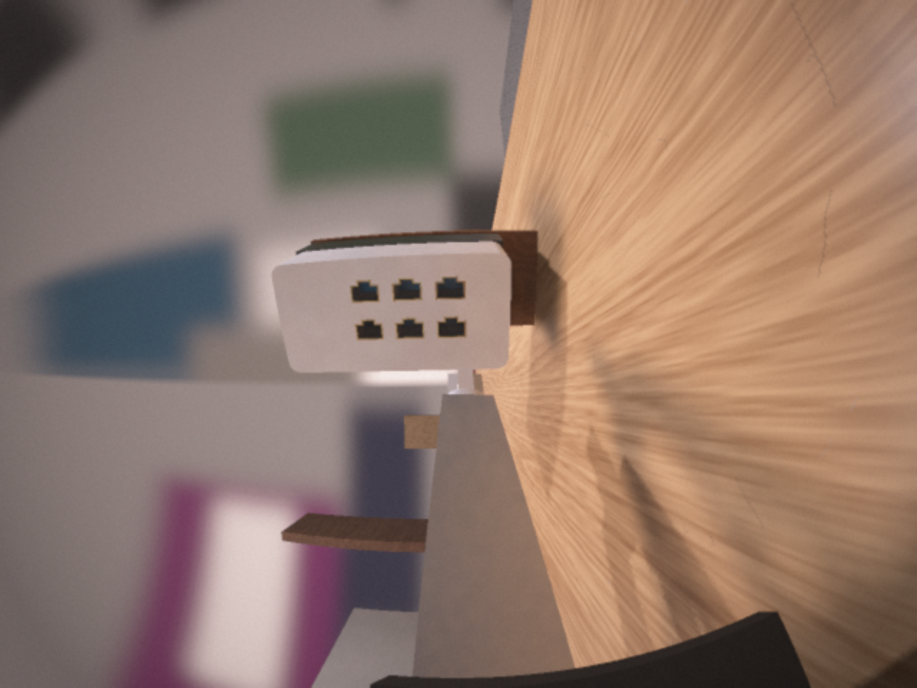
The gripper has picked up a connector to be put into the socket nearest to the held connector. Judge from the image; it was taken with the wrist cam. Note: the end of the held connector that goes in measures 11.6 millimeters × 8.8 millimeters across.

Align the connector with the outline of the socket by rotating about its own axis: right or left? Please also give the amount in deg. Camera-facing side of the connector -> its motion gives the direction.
Left, 3 degrees
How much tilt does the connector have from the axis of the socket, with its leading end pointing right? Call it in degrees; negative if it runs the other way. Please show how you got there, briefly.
Leading end at (464, 381)
10 mm back along its center line: (465, 397)
If it were straight, that would be at (465, 396)
The difference has a component of 0.0 px right
At about 3.05 px/mm, that's 0.0 / 3.05 = 0.0 mm
Its tail end leans asin(0.0 / 10) = 0° that way
So: 0
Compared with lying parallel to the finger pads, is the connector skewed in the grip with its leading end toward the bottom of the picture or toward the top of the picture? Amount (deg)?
0 degrees
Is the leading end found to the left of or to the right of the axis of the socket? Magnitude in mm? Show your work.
Leading end at (464, 381), socket at (451, 329)
Gap along the axis ≈ 43.9 mm
Pushed straight in, it lands at (462, 332)
Its miss has a component of 10.5 px right
Scale that way ≈ 2.19 px/mm
Offset = 10.5 / 2.19 = 4.8 mm
So: Right, 4.8 mm
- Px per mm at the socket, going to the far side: 2.0
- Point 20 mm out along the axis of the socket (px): (451, 348)
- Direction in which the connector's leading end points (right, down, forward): [-0.01, -0.45, 0.89]
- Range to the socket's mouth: 16.9 cm
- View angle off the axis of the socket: 22 degrees
